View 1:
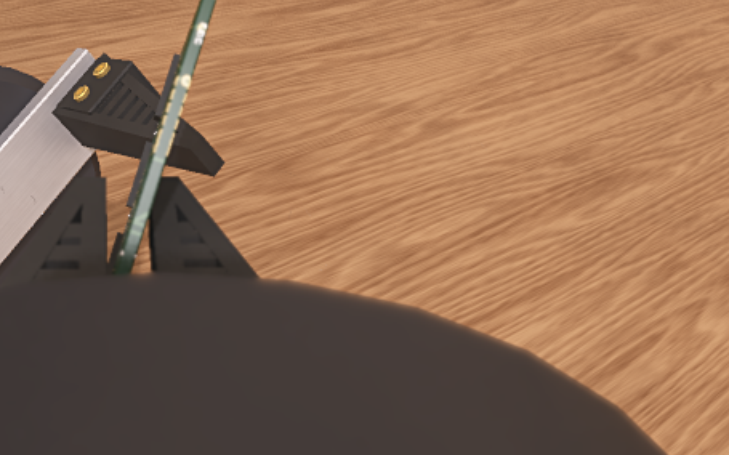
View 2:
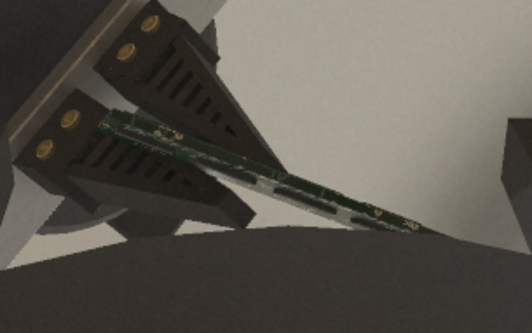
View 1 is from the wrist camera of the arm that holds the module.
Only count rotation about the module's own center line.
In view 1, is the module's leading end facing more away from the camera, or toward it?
away
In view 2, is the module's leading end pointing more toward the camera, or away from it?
toward
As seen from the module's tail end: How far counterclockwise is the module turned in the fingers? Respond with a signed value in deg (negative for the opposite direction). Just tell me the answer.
-18
